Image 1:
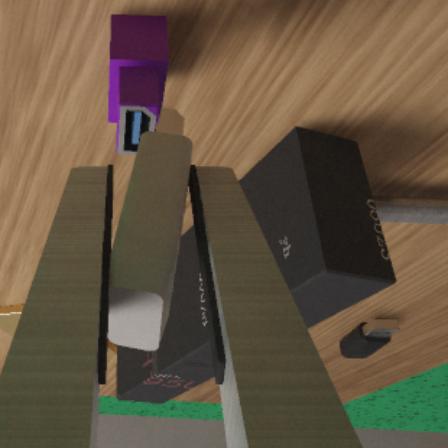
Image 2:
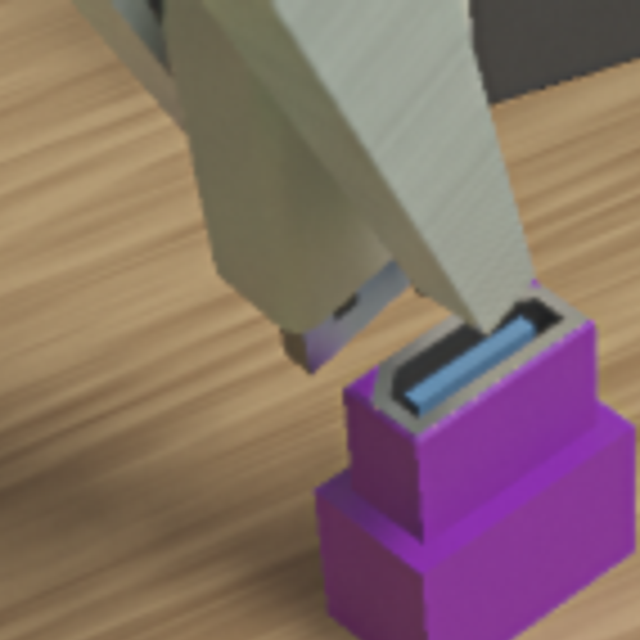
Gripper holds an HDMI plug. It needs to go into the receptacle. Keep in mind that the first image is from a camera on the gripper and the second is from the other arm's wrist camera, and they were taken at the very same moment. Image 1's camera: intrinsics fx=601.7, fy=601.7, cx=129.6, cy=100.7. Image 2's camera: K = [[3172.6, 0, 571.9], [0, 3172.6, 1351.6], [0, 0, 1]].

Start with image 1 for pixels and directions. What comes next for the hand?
Swing the HDMI plug's tail end 10° right and 12° away from the camera, pivoting on its tip. Roll it 3° clockwise, as seen from its tail end. Shift the HDMI plug 7 mm left and 4 mm away from the camera. Then slide it straight in.
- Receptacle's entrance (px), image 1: (136, 131)
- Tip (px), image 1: (171, 135)
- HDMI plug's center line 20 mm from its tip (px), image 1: (155, 214)
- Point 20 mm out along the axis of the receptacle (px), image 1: (137, 220)
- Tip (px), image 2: (358, 294)
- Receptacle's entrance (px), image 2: (469, 351)
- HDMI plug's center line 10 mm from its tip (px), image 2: (346, 208)
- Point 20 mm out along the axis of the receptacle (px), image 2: (456, 113)
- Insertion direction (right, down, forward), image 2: [0.01, 0.51, 0.86]
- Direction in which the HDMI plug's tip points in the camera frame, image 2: [0.02, 0.25, 0.97]
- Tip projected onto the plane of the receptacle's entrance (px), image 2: (362, 336)
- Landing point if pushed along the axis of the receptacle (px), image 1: (170, 119)
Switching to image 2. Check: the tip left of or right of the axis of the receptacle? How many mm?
8 mm left
